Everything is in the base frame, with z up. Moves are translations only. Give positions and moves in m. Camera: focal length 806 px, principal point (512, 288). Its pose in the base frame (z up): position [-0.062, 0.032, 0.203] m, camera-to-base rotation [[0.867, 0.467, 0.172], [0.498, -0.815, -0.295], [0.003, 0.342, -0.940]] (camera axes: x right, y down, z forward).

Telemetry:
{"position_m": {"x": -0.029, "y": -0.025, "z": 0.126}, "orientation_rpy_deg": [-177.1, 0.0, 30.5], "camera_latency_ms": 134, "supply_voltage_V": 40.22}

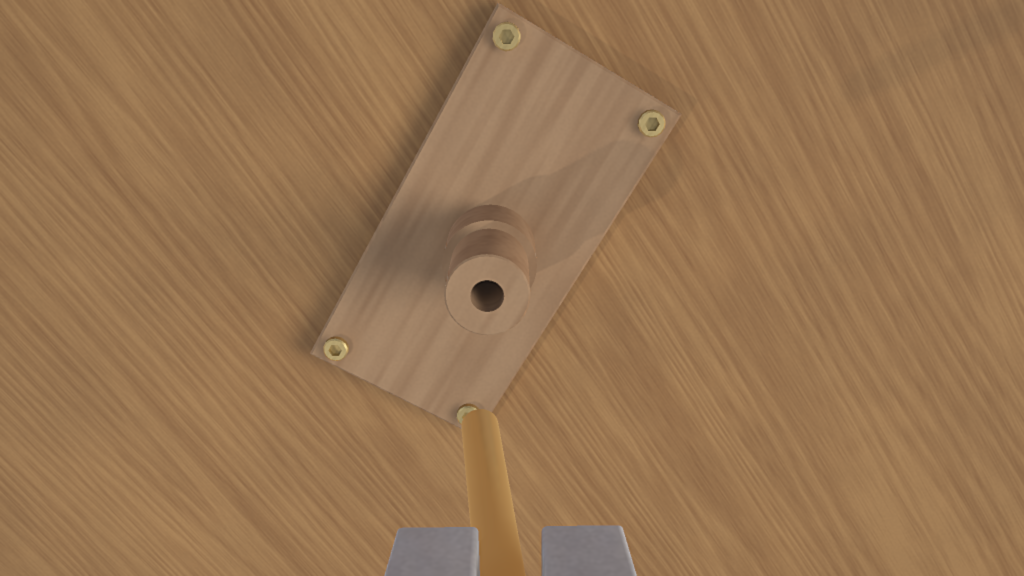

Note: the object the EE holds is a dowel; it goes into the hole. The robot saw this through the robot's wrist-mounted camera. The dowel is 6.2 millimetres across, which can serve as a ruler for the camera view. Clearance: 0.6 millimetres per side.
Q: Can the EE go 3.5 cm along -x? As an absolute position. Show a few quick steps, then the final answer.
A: Now at {"x": -0.029, "y": -0.025, "z": 0.126}
Move by {"x": -0.035, "y": 0.000, "z": 0.000}
x: -0.029 - 0.035 = -0.064
y: -0.025 + 0.000 = -0.025
z: 0.126 + 0.000 = 0.126
Answer: {"x": -0.064, "y": -0.025, "z": 0.126}
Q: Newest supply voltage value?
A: 40.22 V
